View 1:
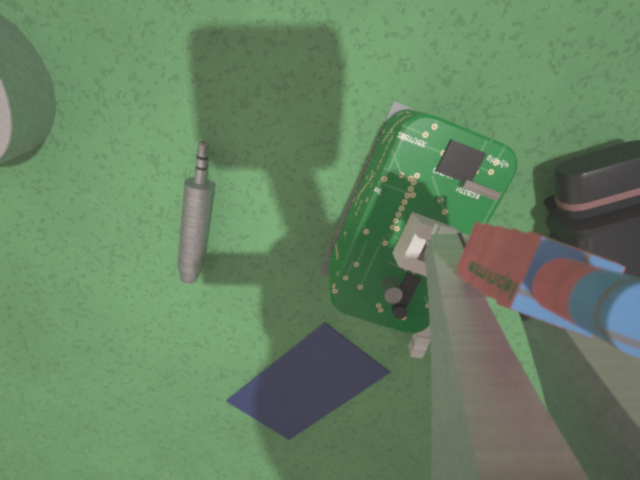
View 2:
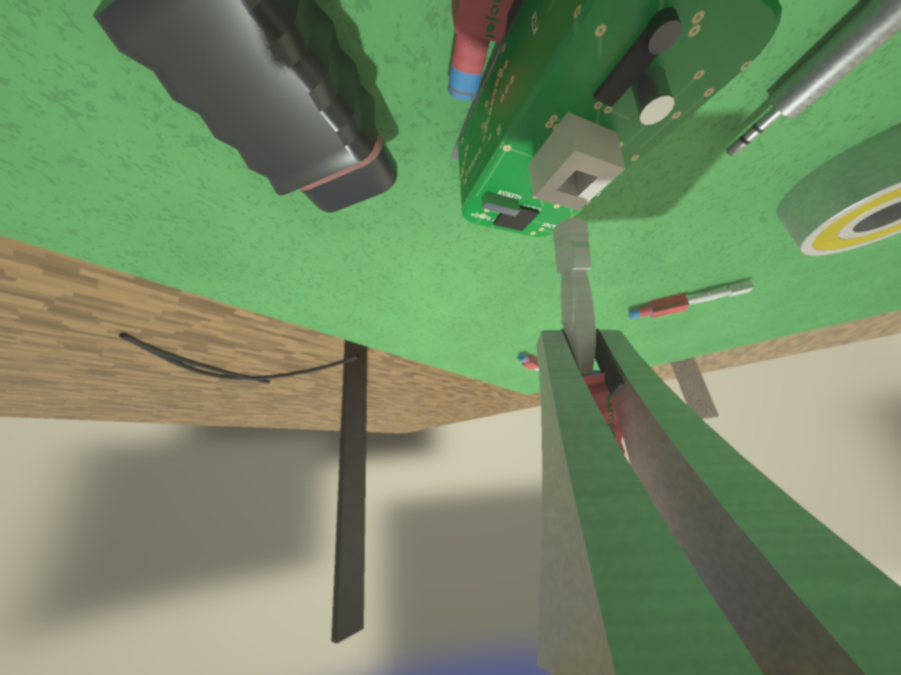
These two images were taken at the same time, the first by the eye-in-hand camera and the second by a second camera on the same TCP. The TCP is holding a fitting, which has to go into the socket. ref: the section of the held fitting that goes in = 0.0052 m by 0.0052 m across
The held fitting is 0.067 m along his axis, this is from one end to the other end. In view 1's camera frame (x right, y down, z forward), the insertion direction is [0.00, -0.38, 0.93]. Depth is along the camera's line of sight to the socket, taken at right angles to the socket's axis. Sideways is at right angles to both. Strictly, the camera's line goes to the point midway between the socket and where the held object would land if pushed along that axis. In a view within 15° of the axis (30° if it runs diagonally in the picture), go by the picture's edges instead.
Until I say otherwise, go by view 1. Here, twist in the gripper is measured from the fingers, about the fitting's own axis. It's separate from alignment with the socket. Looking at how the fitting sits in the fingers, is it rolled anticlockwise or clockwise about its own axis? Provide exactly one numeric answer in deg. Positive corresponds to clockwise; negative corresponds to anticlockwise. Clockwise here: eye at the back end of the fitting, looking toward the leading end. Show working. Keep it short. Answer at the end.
Across its leading end, its midline runs from (436, 244) to (442, 229)
Square in the fingers, that would run from (439, 245) to (439, 229)
So it's rolled about 20° clockwise
Answer: 20
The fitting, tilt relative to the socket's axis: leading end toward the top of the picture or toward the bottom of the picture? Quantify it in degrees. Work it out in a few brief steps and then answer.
Leading end at (439, 237)
50 mm back along its center line: (546, 279)
If it were straight, that would be at (552, 375)
The difference has a component of 90.6 px toward the top of the picture
At about 7.08 px/mm, that's 90.6 / 7.08 = 12.8 mm
Its back end leans asin(12.8 / 50) = 15° that way, so its leading end points toward the bottom of the picture
Answer: 15° down
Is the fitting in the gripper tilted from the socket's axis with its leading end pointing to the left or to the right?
right
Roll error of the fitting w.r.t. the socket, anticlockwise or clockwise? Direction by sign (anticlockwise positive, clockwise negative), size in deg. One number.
1
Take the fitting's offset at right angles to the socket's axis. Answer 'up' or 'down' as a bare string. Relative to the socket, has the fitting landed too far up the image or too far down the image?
up
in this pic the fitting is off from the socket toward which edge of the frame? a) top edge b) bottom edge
a
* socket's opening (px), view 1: (432, 253)
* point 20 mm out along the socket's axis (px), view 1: (457, 289)
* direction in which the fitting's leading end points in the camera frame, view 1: [0.05, -0.13, 0.99]
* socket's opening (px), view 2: (576, 184)
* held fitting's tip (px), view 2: (569, 221)
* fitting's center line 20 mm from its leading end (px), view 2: (577, 309)
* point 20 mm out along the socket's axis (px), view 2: (592, 268)
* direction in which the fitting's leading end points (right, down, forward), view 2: [-0.09, -1.00, 0.01]
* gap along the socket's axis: 4.7 mm
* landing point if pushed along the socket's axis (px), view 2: (566, 204)
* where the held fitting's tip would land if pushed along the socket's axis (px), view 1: (434, 230)
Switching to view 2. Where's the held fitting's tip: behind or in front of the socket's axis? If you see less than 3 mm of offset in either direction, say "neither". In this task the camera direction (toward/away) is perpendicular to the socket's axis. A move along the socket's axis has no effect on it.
behind
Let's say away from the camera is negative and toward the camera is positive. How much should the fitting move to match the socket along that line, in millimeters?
+5.6 mm
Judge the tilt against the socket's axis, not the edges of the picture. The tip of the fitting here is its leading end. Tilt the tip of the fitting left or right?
Left
